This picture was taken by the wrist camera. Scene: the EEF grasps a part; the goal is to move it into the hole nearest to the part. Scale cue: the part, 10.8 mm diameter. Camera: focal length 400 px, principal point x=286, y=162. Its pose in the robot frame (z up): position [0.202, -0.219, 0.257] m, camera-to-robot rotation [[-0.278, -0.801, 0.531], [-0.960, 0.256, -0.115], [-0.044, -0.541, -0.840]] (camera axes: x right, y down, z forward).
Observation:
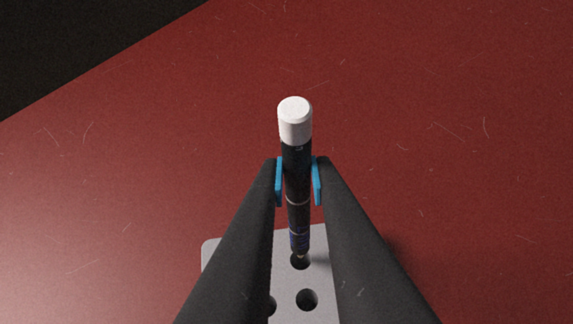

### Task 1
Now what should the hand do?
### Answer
It's lined up and straight, so push it straight in.
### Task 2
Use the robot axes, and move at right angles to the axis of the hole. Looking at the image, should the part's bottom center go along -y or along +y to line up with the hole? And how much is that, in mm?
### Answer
+y, 0.2 mm
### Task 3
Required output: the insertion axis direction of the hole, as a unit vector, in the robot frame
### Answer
[0.00, 0.00, -1.00]
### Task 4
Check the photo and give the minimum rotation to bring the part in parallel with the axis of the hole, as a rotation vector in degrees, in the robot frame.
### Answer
[0, 0, 0]
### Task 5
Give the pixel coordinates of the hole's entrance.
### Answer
x=300, y=259
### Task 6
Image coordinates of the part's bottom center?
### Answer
x=300, y=258
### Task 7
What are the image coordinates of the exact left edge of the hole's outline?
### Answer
x=289, y=260
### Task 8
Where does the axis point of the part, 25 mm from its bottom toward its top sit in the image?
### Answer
x=300, y=243
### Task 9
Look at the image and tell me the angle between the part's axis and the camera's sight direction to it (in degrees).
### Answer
19°
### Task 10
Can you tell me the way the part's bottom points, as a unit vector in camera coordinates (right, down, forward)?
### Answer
[0.04, 0.54, 0.84]
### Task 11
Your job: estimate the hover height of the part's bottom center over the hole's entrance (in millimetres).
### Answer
1.0 mm
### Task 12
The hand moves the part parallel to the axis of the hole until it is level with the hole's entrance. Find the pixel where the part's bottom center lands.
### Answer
x=300, y=258
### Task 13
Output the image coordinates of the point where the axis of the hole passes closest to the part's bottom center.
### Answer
x=300, y=259
